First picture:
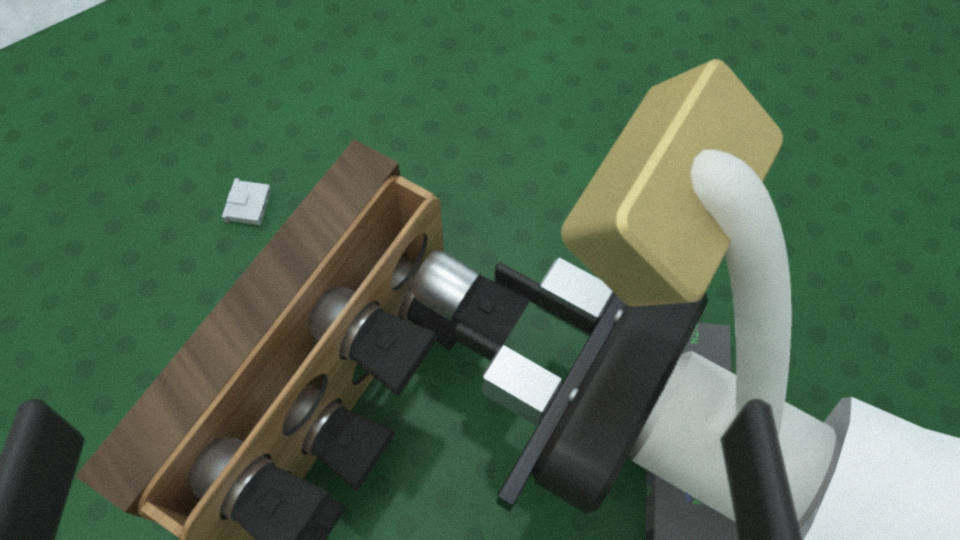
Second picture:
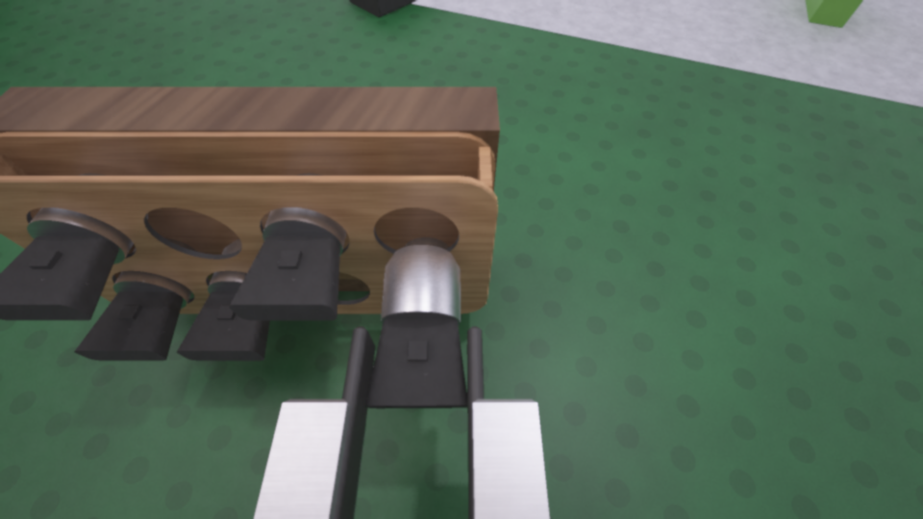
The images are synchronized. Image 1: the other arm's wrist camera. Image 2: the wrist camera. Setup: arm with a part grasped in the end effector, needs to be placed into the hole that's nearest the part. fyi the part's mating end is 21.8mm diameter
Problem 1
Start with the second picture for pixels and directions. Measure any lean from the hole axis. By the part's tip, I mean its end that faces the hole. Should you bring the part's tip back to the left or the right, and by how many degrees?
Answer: The right, 2°
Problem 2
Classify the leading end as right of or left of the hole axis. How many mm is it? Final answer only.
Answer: right, 2.4 mm
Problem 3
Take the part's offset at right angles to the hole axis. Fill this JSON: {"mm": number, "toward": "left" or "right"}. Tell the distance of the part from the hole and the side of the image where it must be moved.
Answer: {"mm": 2.4, "toward": "left"}
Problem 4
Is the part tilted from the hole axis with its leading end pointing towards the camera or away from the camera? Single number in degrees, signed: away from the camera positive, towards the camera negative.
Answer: -9
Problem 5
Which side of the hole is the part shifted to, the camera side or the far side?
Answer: The far side, 5.1 mm.
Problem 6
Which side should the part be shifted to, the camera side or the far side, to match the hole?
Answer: The camera side, 5.1 mm.
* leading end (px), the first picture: (422, 269)
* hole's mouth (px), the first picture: (409, 261)
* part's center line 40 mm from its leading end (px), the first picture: (510, 325)
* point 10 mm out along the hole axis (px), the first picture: (431, 274)
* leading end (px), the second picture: (423, 258)
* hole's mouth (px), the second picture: (416, 235)
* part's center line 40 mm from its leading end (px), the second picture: (418, 401)
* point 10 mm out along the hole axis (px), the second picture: (414, 264)
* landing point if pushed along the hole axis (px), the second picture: (424, 246)
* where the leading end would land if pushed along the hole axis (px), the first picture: (413, 264)
